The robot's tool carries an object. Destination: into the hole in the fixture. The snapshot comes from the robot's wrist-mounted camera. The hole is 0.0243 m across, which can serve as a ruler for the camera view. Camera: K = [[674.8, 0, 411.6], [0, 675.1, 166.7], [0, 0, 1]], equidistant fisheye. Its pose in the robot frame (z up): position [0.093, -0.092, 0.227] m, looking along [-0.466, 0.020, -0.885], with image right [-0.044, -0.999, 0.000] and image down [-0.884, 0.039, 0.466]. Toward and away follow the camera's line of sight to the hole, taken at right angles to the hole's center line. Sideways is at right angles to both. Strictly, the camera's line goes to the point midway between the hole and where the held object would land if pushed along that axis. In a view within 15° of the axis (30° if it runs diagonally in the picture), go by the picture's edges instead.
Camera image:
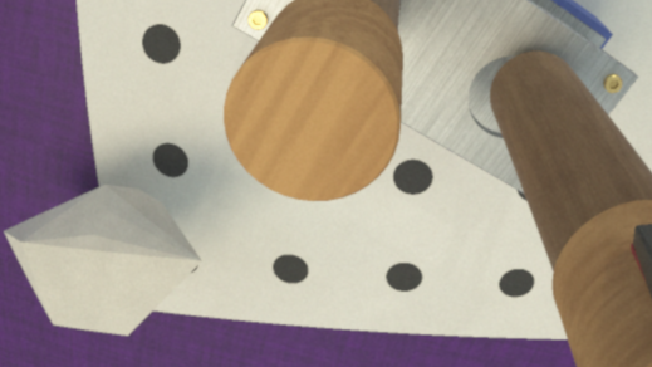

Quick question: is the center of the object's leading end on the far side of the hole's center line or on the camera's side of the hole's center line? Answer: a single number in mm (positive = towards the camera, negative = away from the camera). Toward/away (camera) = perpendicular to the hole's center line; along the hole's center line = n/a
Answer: 0.2
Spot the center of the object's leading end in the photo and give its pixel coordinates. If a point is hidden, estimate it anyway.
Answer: [534, 94]
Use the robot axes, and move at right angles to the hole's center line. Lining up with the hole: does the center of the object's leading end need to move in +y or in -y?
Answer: +y
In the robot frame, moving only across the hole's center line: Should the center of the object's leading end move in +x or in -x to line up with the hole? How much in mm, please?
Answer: -x, 2.3 mm
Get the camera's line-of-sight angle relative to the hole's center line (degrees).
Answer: 23°
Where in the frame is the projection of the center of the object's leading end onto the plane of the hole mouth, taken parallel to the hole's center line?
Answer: [532, 89]
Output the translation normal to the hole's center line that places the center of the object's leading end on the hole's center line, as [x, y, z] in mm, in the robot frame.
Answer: [-2.3, 5.2, 0.0]
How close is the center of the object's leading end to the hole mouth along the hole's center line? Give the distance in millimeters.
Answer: 3.4 mm
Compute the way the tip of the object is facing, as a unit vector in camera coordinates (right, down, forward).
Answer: [-0.04, -0.45, 0.89]
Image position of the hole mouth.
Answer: [513, 98]
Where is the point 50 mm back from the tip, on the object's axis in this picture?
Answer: [584, 183]
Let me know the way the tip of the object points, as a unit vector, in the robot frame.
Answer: [-0.02, 0.04, -1.00]
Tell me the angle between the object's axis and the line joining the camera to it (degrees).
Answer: 24°
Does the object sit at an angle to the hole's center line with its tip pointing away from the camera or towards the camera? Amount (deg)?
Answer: 0°
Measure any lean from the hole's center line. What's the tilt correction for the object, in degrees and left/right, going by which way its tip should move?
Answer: 2° right
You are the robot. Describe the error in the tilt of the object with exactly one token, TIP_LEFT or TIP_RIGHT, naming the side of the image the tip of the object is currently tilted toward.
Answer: TIP_LEFT
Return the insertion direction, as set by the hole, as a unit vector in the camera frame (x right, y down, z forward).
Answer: [0.00, -0.47, 0.88]
